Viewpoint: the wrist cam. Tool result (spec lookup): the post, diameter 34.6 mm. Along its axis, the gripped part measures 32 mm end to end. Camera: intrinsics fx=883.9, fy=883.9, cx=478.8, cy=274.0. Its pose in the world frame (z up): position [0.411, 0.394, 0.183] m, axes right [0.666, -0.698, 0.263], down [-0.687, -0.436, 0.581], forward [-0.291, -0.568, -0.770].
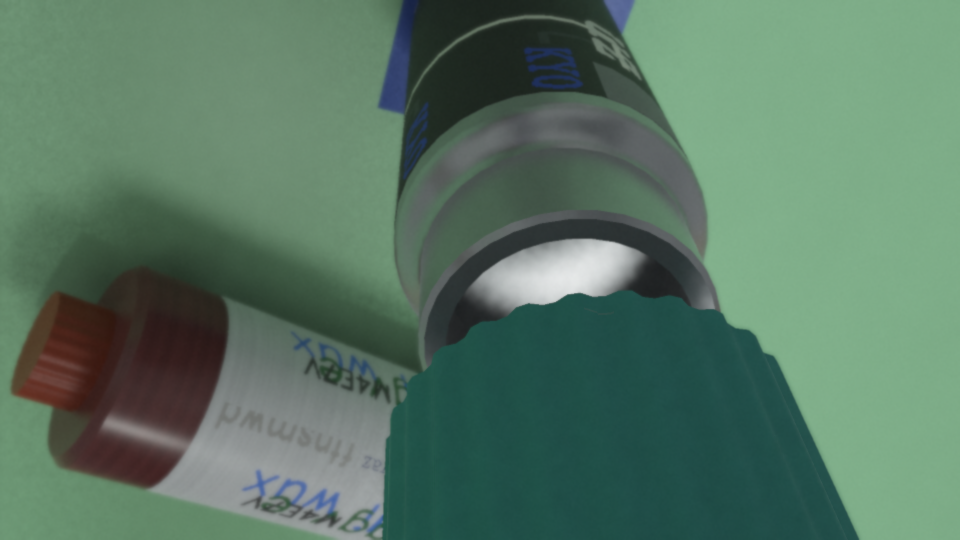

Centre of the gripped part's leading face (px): (587, 446)
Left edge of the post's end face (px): (428, 372)
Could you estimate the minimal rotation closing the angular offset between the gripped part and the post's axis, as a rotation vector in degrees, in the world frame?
[-4, 3, -1]
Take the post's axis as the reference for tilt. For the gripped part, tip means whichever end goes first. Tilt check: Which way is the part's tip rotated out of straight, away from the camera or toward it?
The tip is rotated 5° toward the camera.
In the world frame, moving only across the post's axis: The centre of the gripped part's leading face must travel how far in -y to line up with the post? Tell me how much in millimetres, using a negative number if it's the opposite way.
0
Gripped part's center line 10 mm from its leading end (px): (604, 532)
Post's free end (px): (570, 346)
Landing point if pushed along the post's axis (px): (568, 348)
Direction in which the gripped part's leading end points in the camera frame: [-0.06, -0.62, 0.78]
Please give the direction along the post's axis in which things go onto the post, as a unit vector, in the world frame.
[0.11, -0.21, -0.97]
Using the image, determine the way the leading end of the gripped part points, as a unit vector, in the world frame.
[0.16, -0.14, -0.98]
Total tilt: 5°
